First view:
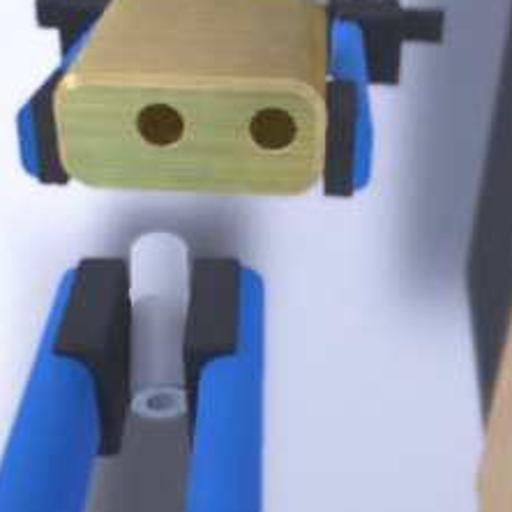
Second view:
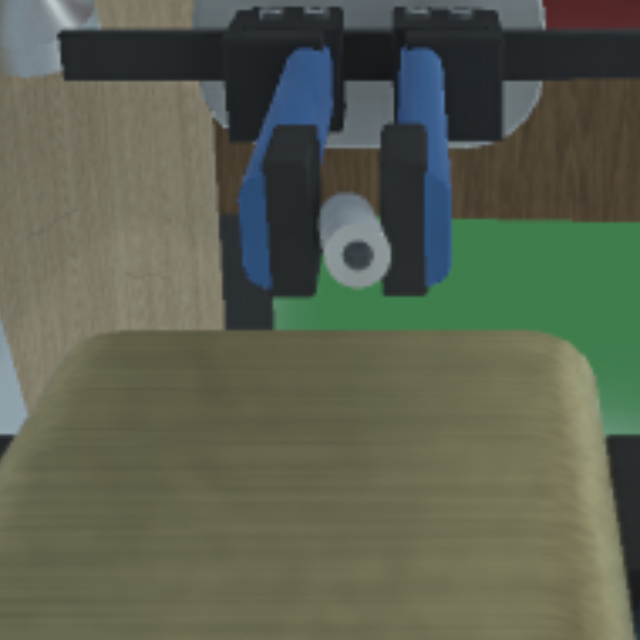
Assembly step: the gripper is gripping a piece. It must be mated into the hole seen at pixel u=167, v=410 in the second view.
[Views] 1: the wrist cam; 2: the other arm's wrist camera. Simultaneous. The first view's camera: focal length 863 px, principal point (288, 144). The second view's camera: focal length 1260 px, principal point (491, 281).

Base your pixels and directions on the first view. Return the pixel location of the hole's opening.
(272, 130)

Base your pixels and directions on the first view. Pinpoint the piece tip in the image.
(159, 250)

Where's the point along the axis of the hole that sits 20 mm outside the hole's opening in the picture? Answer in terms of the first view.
(266, 188)

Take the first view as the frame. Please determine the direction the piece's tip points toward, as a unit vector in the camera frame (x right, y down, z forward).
[-0.12, -0.68, 0.73]

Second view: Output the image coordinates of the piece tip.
(358, 255)

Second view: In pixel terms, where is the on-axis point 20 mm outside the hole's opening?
(209, 312)

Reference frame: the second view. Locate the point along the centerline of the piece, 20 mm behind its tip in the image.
(348, 226)

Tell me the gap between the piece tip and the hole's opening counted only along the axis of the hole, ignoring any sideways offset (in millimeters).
36.7 mm

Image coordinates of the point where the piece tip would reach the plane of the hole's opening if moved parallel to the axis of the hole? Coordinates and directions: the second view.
(322, 419)

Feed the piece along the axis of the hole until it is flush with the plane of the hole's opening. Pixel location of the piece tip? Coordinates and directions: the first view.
(193, 131)

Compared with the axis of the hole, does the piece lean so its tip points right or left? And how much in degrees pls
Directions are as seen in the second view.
right, 4°

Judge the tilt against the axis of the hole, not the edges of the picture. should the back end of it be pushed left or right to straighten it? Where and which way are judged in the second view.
right

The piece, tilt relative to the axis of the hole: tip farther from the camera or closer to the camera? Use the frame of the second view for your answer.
closer
